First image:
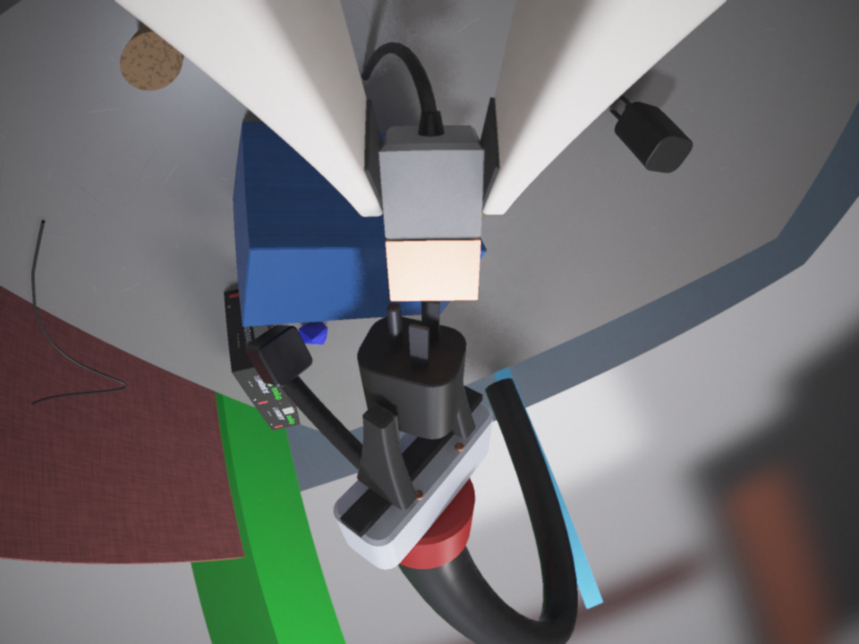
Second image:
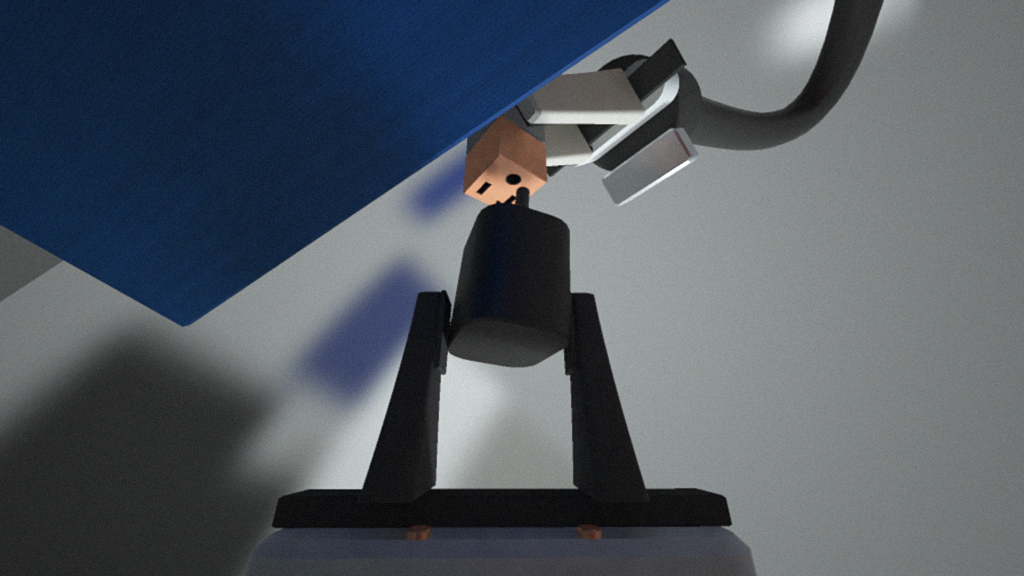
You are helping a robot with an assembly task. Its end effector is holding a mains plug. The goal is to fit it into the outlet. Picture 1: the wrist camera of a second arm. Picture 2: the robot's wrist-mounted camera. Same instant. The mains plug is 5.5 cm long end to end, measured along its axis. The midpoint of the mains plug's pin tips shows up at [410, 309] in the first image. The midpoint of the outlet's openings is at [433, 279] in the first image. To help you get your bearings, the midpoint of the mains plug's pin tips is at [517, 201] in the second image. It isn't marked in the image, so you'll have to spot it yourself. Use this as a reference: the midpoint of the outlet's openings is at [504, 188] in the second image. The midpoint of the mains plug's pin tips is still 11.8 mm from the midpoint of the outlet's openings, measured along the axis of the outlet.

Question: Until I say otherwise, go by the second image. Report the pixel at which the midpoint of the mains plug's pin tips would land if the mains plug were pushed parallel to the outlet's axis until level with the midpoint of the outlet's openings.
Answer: [516, 176]

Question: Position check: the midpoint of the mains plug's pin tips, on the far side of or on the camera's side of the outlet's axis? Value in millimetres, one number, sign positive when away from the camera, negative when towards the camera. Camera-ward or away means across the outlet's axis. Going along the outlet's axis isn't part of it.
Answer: -6.3

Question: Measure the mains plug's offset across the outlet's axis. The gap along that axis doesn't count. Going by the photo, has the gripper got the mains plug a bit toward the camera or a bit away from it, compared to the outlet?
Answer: A bit toward the camera, 6.3 mm.

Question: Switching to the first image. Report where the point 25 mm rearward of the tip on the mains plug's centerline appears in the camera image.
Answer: [412, 358]

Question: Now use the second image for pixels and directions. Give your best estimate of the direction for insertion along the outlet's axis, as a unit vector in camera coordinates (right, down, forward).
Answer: [0.00, -0.91, 0.41]

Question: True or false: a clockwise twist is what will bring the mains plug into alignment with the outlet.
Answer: True

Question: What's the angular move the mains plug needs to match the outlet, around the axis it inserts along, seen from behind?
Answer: 17 degrees clockwise

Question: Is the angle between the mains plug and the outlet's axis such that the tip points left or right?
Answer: right

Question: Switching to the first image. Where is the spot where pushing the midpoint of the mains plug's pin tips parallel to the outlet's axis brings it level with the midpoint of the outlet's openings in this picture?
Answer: [408, 280]

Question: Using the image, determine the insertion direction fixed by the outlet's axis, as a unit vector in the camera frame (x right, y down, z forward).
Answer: [-0.03, -0.78, -0.63]

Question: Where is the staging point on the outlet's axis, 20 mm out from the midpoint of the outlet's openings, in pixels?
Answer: [434, 328]

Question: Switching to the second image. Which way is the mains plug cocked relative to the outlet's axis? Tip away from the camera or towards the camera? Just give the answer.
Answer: away

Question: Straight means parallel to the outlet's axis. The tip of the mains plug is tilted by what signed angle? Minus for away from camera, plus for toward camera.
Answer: -4°

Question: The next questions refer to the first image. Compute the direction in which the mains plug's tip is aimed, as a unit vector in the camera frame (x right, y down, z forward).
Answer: [-0.01, -0.71, -0.71]
